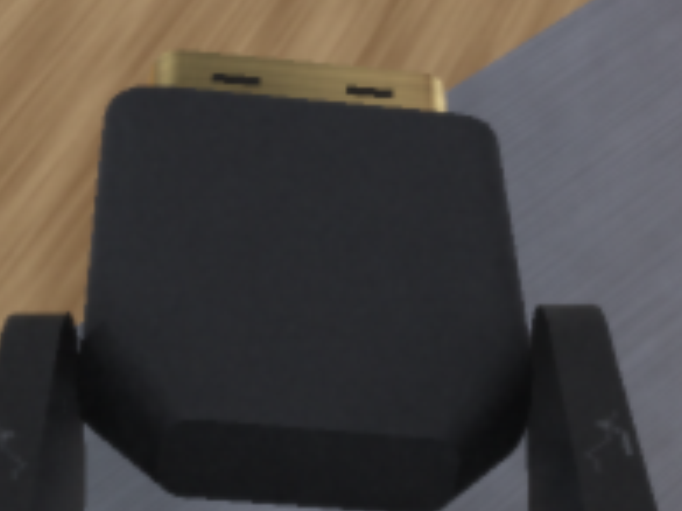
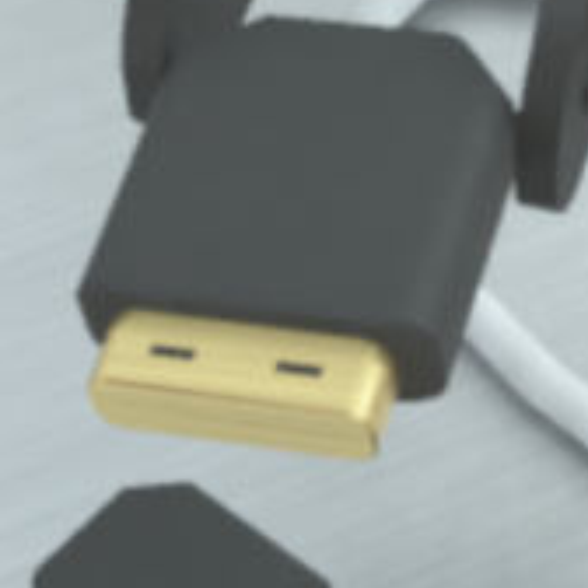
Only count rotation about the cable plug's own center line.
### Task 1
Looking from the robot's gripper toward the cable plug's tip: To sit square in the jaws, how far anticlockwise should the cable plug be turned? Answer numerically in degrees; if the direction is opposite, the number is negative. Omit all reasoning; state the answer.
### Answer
8
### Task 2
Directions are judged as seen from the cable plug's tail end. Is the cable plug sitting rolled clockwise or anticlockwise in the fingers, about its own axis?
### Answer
clockwise
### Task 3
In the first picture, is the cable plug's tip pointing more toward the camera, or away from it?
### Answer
away
